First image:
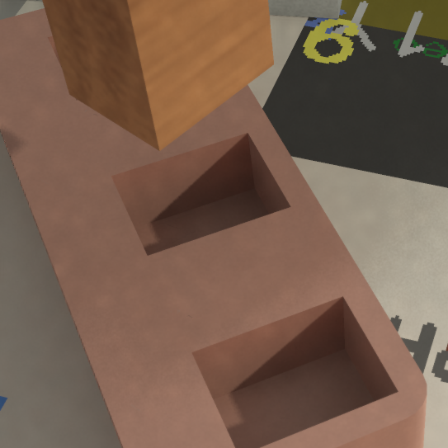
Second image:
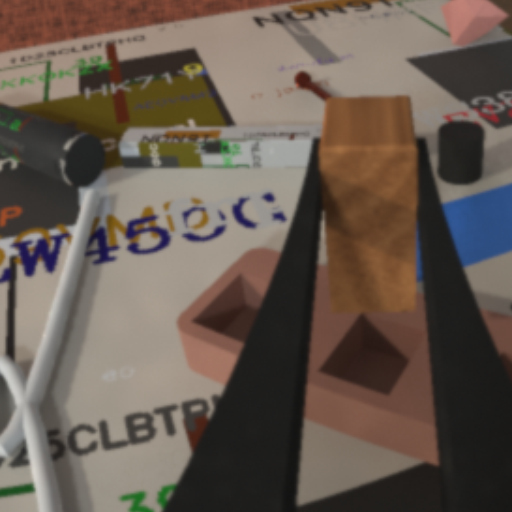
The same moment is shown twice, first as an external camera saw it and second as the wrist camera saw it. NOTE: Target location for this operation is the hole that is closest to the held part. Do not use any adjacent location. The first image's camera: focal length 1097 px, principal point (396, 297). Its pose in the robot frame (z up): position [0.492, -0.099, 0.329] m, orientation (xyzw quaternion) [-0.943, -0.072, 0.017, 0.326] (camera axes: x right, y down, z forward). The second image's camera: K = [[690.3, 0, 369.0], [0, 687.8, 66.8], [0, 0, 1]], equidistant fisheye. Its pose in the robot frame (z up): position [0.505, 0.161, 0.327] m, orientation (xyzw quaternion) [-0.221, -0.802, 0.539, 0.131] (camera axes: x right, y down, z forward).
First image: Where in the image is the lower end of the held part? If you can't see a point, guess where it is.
(174, 83)
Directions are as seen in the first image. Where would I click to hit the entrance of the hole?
(200, 191)
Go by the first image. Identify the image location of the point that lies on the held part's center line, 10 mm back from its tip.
(165, 35)
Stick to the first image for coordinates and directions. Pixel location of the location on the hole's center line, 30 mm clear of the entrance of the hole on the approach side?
(177, 65)
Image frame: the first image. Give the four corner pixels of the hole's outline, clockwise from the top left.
(110, 176), (247, 132), (290, 206), (147, 255)
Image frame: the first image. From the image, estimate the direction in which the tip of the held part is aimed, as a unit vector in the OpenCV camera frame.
[-0.01, 0.62, 0.79]
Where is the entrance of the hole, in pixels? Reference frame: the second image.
(374, 351)
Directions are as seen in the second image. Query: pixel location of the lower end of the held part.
(373, 281)
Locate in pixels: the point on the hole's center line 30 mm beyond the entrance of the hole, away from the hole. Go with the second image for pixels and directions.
(371, 273)
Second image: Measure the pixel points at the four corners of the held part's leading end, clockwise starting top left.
(339, 253), (407, 251), (411, 311), (335, 313)
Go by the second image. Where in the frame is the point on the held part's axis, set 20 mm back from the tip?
(371, 220)
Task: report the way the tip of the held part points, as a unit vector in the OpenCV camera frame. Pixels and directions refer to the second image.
[0.03, 0.92, 0.38]
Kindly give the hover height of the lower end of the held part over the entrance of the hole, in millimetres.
27
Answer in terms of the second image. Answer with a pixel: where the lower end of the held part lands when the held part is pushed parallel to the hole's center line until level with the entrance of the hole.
(375, 349)
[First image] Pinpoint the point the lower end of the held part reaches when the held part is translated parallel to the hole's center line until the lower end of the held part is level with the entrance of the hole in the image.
(194, 193)
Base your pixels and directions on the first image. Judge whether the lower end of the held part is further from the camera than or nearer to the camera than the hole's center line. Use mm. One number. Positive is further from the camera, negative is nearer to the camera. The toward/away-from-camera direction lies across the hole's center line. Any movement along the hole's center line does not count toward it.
0
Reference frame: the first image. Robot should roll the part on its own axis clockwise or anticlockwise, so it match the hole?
clockwise
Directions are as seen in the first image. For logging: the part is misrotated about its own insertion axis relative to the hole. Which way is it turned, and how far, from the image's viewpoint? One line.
counterclockwise 26 degrees
